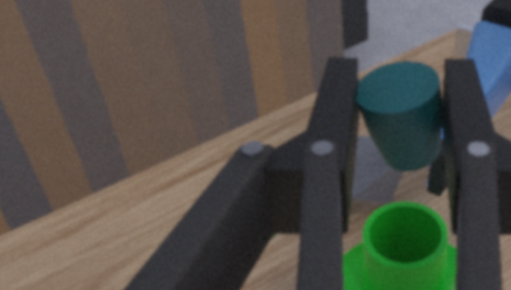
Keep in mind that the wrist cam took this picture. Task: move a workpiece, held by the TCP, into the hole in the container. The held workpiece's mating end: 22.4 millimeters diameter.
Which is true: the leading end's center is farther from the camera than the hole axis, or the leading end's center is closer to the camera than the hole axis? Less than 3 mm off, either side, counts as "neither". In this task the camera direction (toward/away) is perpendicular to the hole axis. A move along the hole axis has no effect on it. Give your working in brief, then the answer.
Leading end at [411, 151], hole at [405, 233]
Gap along the axis ≈ 29.7 mm
Pushed straight in, it lands at [410, 219]
Its miss has a component of 14.4 px farther from the camera
Scale that way ≈ 2.41 px/mm
Offset = 14.4 / 2.41 = 6.0 mm
So: Farther

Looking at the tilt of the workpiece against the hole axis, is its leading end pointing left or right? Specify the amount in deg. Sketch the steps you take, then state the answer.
Leading end at [411, 151]
20 mm back along its center line: [399, 98]
If it were straight, that would be at [412, 97]
The difference has a component of 12.8 px left
At about 3.58 px/mm, that's 12.8 / 3.58 = 3.6 mm
Its top leans asin(3.6 / 20) = 10° that way, so its leading end points right
So: 10 degrees right
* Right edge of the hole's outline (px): [441, 234]
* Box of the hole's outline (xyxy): [369, 206, 441, 263]
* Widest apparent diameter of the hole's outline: 72 px
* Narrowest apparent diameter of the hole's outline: 57 px
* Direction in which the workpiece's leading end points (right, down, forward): [0.17, 0.80, 0.58]
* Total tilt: 10 degrees
